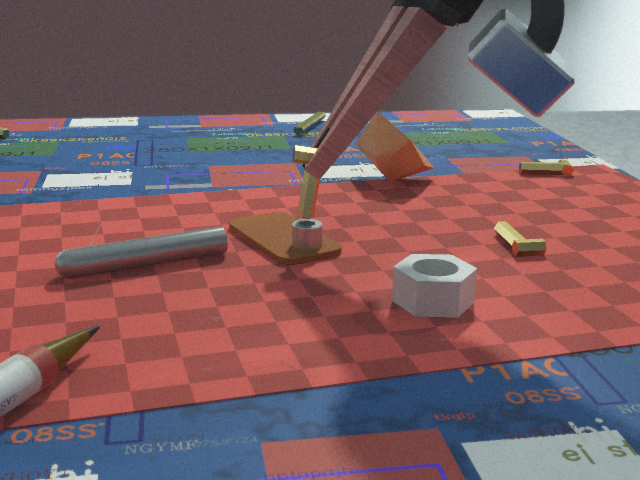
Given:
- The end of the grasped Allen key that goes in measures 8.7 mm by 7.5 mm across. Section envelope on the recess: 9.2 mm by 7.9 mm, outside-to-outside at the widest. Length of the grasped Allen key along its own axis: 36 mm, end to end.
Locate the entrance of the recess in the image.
(307,223)
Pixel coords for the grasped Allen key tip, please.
(305,217)
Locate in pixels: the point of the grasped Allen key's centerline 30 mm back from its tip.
(314,159)
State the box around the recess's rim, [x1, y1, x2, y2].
[299, 220, 315, 226]
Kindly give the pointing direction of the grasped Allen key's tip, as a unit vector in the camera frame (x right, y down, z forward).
[-0.16, 0.97, 0.19]
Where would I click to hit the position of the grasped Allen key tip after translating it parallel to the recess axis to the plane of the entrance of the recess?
(305,221)
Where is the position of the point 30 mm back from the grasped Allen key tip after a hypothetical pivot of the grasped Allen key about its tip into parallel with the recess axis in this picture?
(305,160)
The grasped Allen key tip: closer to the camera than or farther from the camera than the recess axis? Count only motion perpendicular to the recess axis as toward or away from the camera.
farther
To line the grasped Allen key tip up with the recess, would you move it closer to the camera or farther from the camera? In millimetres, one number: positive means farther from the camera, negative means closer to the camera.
-3
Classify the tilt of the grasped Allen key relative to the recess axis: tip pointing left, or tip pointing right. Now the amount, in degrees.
left, 9°
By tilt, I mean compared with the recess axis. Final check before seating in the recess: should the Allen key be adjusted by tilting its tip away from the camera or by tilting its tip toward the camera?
It should be adjusted by tilting its tip 9° away from the camera.
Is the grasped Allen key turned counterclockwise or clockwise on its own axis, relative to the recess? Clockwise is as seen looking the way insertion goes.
clockwise
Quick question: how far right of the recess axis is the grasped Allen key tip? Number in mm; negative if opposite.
-1
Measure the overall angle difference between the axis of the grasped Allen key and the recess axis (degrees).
12°
